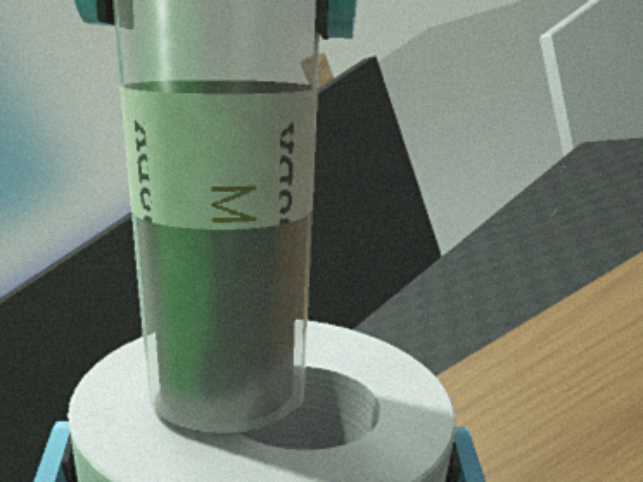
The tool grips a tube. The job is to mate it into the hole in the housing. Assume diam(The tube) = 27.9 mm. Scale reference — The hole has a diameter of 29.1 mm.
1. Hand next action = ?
Tilt the tube's tail end 2 degrees toward the camera, pivoting on its leading end. Shift the tube 13 mm right and 1 mm toward the camera. Then slide it straight in.

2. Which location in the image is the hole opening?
[299, 403]

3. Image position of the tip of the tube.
[226, 397]

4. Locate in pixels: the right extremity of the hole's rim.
[380, 405]

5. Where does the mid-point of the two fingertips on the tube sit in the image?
[218, 30]

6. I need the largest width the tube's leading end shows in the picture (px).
139

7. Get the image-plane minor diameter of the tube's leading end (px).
66

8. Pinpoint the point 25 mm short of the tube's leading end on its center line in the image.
[223, 261]

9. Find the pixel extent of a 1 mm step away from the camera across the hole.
2.9

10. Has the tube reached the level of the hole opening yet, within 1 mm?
Yes

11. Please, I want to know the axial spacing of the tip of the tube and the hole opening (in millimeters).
1

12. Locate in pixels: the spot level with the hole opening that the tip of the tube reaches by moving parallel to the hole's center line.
[227, 400]

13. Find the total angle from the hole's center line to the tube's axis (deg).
2
